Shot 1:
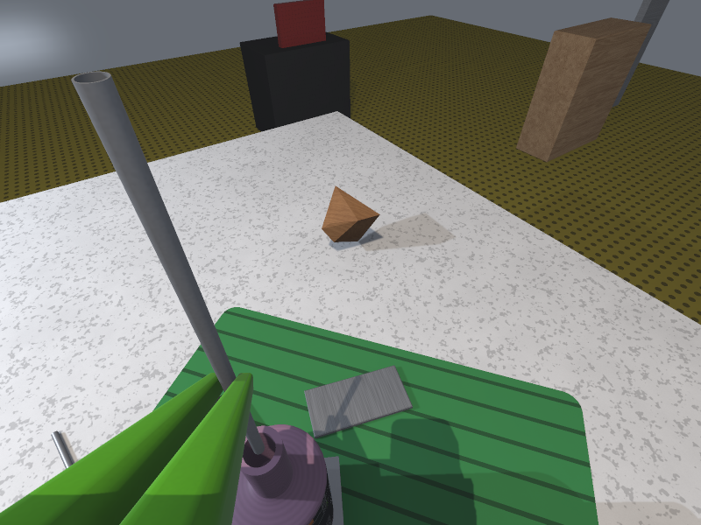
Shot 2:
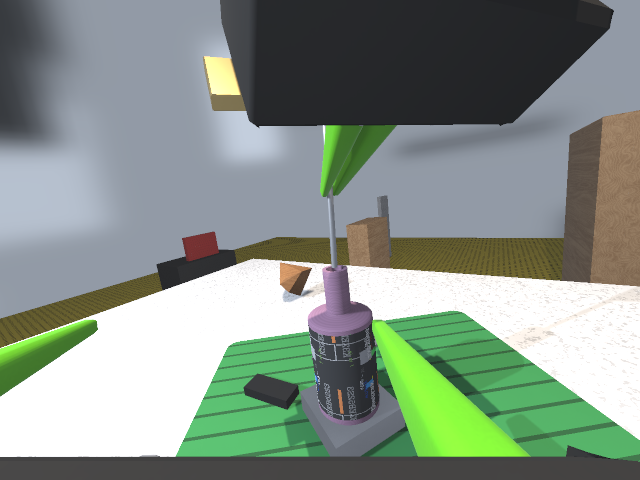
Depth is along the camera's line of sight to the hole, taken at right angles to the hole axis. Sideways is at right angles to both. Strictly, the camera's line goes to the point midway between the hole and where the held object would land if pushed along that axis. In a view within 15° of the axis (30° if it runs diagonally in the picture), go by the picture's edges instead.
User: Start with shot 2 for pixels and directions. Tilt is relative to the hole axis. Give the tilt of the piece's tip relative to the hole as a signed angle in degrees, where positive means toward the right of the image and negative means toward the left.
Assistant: -2°
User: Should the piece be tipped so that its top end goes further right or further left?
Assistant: left
